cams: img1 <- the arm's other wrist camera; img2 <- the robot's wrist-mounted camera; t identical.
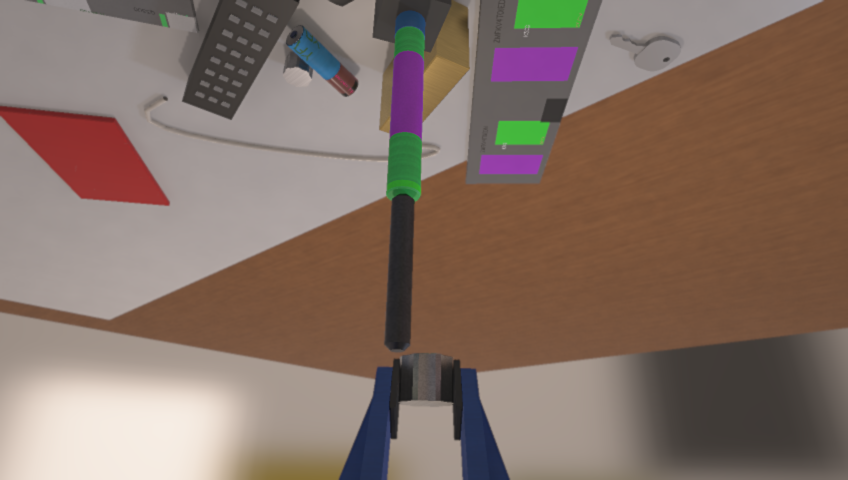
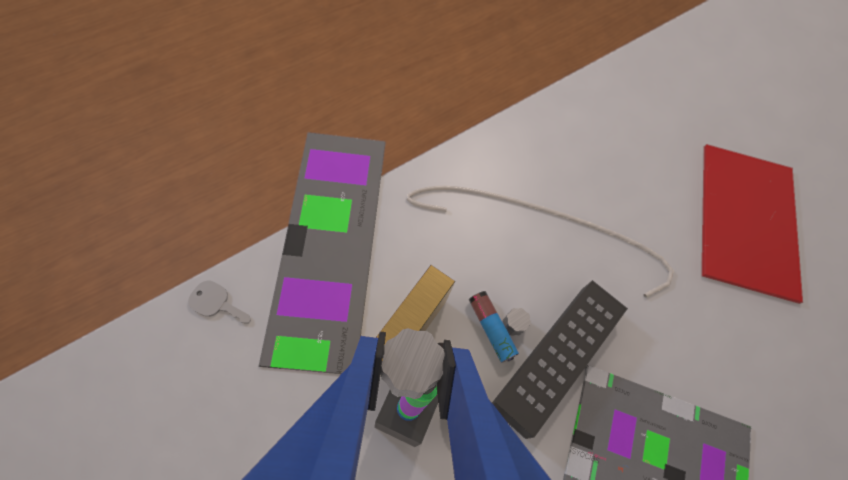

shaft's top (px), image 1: (397, 350)
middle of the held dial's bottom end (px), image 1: (426, 358)
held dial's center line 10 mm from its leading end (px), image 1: (426, 391)
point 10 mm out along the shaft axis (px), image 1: (395, 382)
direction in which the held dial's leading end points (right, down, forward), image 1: [0.02, -0.91, 0.41]
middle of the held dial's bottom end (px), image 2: (409, 368)
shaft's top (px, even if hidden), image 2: (442, 355)
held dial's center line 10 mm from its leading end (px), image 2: (412, 362)
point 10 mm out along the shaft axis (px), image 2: (447, 347)
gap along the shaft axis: 3.4 mm
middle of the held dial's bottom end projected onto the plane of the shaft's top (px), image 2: (408, 370)
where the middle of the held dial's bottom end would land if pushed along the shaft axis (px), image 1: (426, 347)
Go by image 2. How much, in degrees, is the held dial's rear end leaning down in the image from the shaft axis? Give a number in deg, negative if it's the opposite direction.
0.0
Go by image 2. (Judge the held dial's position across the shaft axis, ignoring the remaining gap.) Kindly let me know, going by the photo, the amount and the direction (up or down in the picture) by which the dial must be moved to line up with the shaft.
Up, 5.0 mm
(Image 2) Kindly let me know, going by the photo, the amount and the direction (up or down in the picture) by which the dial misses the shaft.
Down, 5.0 mm
